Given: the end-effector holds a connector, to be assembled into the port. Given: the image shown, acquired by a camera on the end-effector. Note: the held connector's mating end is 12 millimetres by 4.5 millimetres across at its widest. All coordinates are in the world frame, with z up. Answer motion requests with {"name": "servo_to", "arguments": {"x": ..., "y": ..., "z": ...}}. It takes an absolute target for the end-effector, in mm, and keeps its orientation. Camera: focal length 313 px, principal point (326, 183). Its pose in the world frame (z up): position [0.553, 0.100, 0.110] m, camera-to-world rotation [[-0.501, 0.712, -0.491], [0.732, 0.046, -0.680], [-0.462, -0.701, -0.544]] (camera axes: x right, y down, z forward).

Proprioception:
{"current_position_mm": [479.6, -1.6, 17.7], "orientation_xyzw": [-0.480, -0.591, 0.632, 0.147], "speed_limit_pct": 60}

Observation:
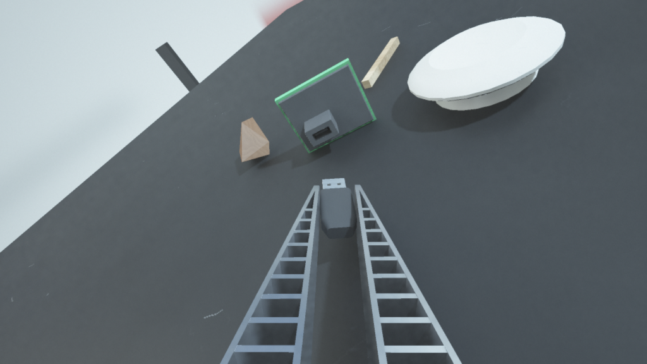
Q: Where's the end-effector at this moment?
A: [479.6, -1.6, 17.7]

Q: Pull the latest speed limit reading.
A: 60%
